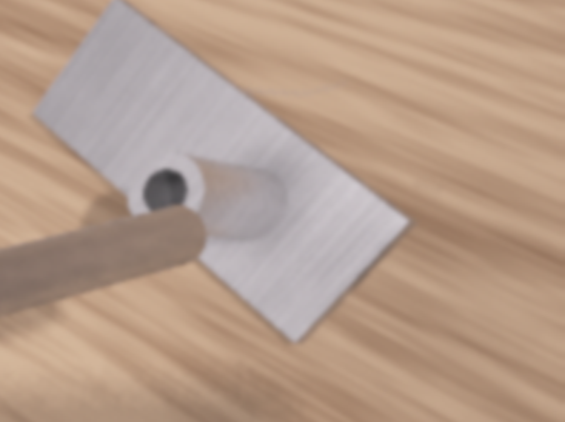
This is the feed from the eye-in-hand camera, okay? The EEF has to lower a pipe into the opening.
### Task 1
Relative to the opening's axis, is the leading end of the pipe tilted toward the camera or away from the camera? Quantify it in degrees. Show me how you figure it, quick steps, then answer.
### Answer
Leading end at [179, 235]
30 mm back along its center line: [39, 272]
If it were straight, that would be at [71, 224]
The difference has a component of 26.1 px away from the camera
At about 6.77 px/mm, that's 26.1 / 6.77 = 3.9 mm
Its back end leans asin(3.9 / 30) = 7° that way, so its leading end points toward the camera
Answer: Toward, 7 deg
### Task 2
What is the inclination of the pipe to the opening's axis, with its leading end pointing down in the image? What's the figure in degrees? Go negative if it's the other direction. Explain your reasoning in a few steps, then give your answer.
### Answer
Leading end at [179, 235]
30 mm back along its center line: [39, 272]
If it were straight, that would be at [71, 224]
The difference has a component of 52.9 px down in the image
At about 7.68 px/mm, that's 52.9 / 7.68 = 6.9 mm
Its back end leans asin(6.9 / 30) = 13° that way, so its leading end points up in the image
Answer: -13
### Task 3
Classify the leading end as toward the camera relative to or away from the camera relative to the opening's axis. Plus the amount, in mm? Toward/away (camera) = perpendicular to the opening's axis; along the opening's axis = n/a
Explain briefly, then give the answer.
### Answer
Leading end at [179, 235], opening at [164, 192]
Gap along the axis ≈ 56.8 mm
Pushed straight in, it lands at [332, 250]
Its miss has a component of 176.7 px toward the camera
Scale that way ≈ 5.43 px/mm
Offset = 176.7 / 5.43 = 32.5 mm
Answer: Toward, 32.5 mm
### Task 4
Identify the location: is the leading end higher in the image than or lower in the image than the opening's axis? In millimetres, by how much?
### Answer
Lower, 6.6 mm
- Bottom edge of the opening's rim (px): [160, 215]
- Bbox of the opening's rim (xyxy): [142, 168, 187, 215]
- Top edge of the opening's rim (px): [169, 168]
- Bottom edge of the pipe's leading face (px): [177, 264]
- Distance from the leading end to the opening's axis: 33.2 mm
